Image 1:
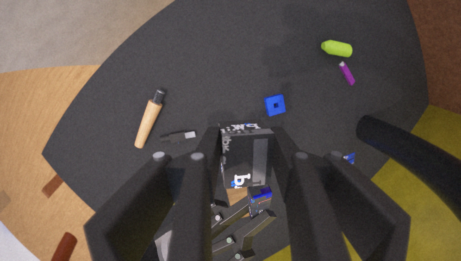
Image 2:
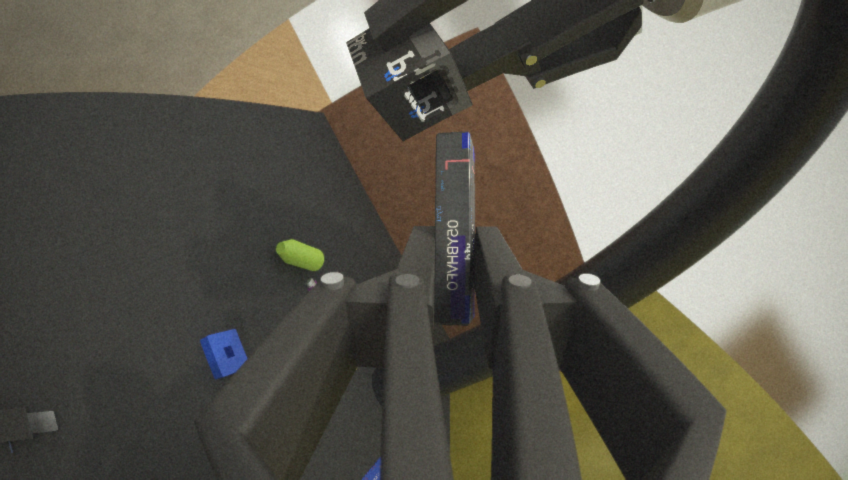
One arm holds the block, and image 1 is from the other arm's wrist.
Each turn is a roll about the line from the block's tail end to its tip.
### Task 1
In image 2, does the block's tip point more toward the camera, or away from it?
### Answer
away
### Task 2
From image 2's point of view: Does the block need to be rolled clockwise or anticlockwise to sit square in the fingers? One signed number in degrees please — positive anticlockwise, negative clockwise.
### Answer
-11
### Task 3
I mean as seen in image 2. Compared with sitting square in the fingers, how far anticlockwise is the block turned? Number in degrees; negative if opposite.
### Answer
+11
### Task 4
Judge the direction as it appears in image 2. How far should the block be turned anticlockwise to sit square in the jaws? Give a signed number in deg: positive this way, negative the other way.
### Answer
-11
